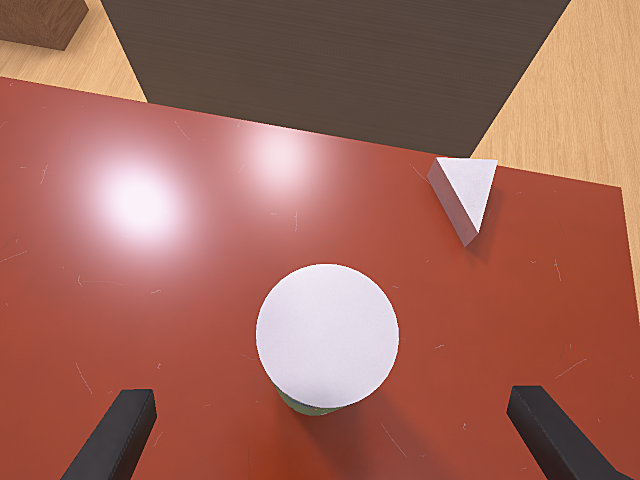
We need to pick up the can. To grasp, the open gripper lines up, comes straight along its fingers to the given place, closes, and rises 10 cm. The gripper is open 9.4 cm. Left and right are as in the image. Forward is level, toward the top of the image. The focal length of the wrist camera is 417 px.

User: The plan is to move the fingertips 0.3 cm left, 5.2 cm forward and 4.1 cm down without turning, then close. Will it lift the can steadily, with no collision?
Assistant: No

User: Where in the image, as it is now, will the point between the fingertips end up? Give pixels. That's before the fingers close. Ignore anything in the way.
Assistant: (317, 269)

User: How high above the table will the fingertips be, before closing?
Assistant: 13.0 cm

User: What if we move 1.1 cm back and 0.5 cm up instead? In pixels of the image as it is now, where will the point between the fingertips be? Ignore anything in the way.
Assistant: (338, 448)

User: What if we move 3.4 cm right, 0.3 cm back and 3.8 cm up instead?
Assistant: (539, 407)

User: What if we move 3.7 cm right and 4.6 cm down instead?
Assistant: (425, 408)

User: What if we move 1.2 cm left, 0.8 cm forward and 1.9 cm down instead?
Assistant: (292, 378)

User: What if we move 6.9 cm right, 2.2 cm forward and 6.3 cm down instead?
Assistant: (482, 356)

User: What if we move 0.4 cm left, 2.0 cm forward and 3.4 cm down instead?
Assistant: (315, 346)
